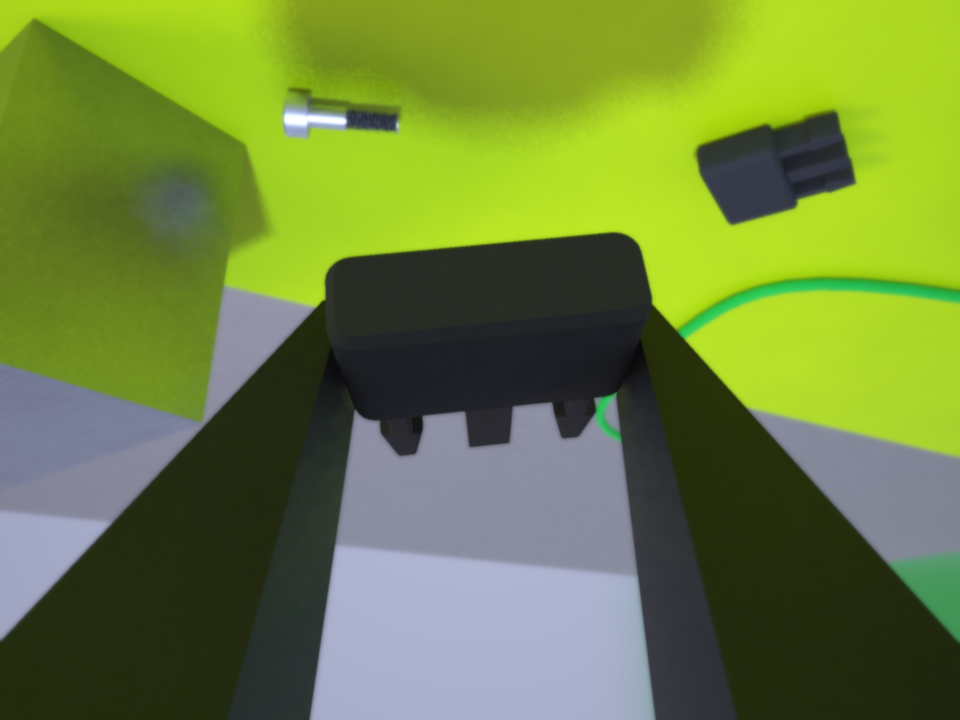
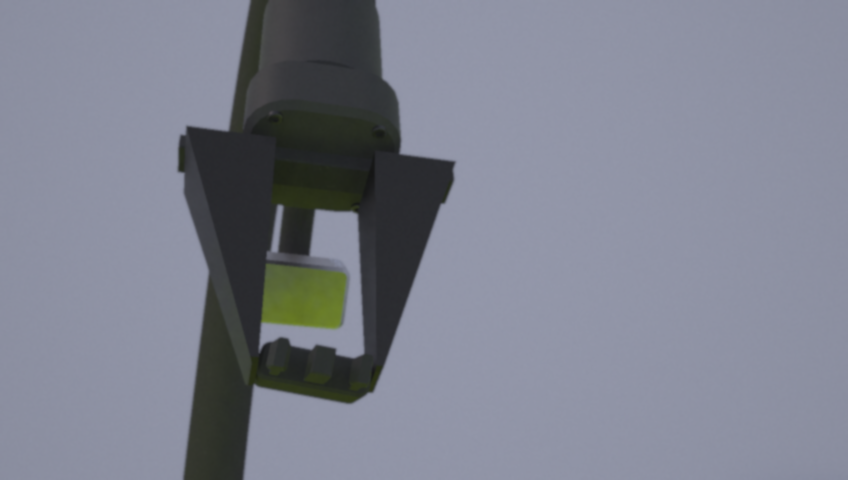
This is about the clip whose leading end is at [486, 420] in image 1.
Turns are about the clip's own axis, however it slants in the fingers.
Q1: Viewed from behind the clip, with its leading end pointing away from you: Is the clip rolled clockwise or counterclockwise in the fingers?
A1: counterclockwise
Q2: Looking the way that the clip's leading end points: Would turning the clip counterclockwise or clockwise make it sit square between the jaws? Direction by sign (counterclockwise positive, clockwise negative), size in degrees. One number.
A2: -7
